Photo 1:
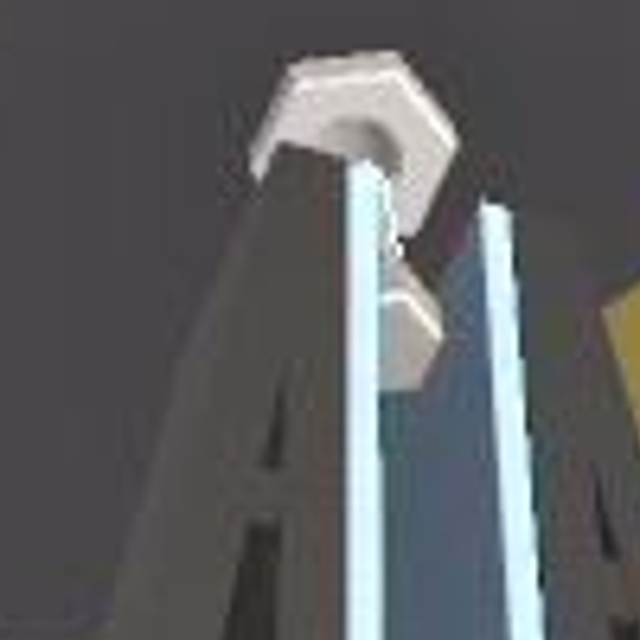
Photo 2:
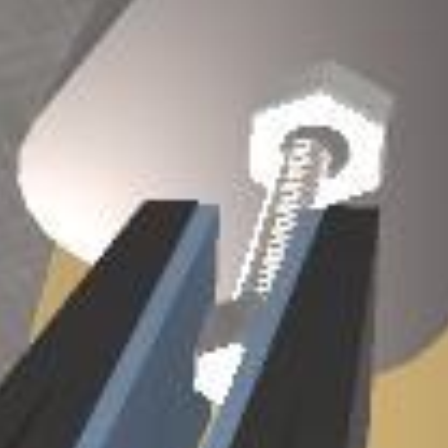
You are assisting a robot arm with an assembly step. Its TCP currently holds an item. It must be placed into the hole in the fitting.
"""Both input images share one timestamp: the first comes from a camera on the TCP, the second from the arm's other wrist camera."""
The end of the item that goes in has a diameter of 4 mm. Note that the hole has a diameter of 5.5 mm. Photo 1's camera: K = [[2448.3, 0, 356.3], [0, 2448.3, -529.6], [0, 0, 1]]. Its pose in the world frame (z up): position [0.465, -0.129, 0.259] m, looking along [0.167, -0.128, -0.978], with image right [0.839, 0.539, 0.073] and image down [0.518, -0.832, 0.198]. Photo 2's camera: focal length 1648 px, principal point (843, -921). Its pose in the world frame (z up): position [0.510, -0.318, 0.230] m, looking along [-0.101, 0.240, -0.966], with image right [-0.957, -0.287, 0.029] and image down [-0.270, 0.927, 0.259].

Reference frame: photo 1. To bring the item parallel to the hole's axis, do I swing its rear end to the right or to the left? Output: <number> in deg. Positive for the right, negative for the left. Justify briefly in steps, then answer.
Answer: Tip at (356, 187)
10 mm back along its center line: (369, 269)
If it were straight, that would be at (368, 268)
The difference has a component of 0.8 px to the right
At about 16.76 px/mm, that's 0.8 / 16.76 = 0.0 mm
Its rear end leans asin(0.0 / 10) = 0° that way
Answer: 0

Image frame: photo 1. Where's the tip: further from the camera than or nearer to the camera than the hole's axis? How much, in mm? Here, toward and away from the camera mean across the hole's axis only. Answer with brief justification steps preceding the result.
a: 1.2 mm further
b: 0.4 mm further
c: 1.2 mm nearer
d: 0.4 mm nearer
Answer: Photo 1: tip at (356, 187), hole at (355, 162)
Photo 2: tip at (306, 154), hole at (315, 152)
Let g be the gap along the axis, d the offset away from photo 1's camera, and s the offset to the right in photo 1
s ≈ -0.1 mm
In photo 1 it looks 1.6 mm out along the axis: 0.46 g + 0.89 d = 1.6
In photo 2 it looks 0.2 mm out along the axis: 0.76 g - 0.48 d + 0.44 s = 0.2
Solving: g = 1.1 mm, d = 1.2 mm
Answer: a
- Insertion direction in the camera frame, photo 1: [-0.07, -0.20, 0.98]
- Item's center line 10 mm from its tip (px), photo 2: (270, 266)
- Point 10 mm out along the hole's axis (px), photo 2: (280, 263)
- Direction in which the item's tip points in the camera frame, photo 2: [-0.02, -0.26, 0.97]
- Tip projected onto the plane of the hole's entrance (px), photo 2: (310, 142)
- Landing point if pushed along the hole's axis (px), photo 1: (355, 179)
